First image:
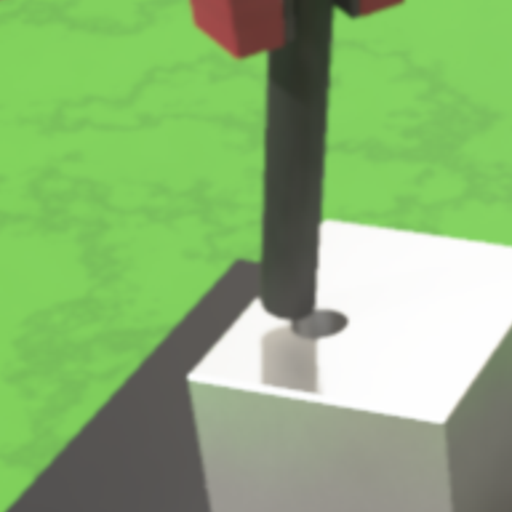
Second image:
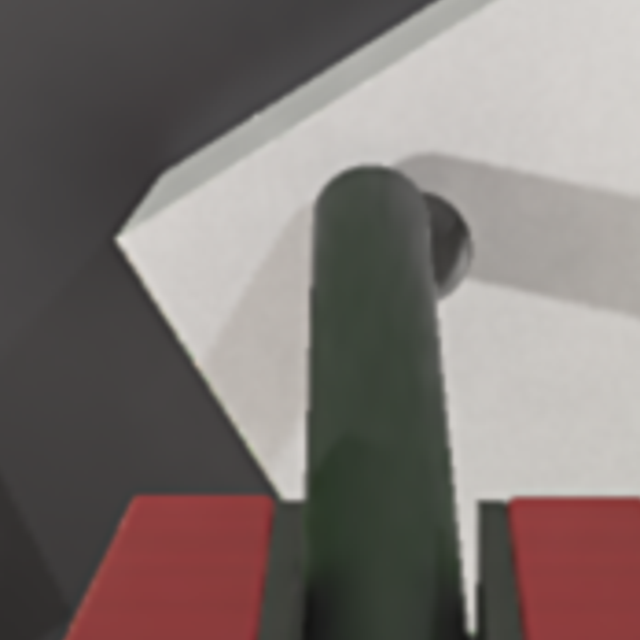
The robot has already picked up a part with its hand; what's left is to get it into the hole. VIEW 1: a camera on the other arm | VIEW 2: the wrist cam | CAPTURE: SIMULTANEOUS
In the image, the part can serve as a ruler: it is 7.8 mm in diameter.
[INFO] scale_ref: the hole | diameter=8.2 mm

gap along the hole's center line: 3.5 mm
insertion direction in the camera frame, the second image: [-0.01, -0.06, 1.00]
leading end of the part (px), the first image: (288, 301)
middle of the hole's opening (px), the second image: (413, 249)
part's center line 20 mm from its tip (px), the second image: (374, 356)
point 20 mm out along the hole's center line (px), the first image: (303, 192)
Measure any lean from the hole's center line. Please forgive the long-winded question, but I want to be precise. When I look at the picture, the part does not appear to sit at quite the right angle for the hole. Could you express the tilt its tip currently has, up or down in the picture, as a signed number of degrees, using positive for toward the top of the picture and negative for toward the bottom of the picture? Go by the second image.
+14°
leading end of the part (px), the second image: (370, 218)
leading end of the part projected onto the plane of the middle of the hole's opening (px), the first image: (291, 323)
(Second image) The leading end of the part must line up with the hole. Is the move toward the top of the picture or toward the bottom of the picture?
down
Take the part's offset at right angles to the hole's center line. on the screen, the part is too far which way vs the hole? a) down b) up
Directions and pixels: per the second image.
b
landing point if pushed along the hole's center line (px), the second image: (370, 210)
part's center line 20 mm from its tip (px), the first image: (293, 185)
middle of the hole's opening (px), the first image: (320, 323)
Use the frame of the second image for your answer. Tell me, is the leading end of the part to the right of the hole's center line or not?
no
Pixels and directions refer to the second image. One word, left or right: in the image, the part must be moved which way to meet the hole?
right
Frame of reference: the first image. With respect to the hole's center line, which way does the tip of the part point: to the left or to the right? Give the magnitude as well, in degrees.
8° left
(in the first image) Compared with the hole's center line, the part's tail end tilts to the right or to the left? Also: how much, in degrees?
8° right
